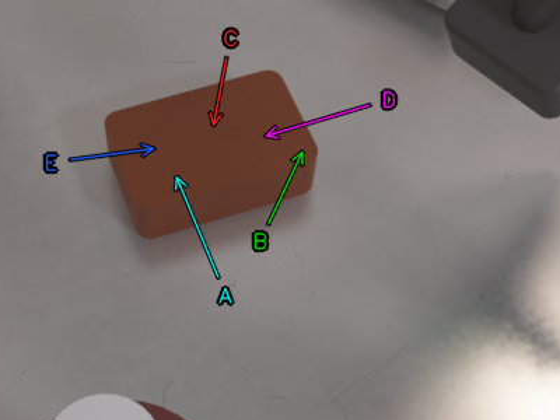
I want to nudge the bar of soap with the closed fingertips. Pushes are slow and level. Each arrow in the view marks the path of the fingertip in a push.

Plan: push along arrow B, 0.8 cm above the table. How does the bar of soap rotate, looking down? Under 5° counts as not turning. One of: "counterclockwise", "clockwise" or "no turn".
counterclockwise
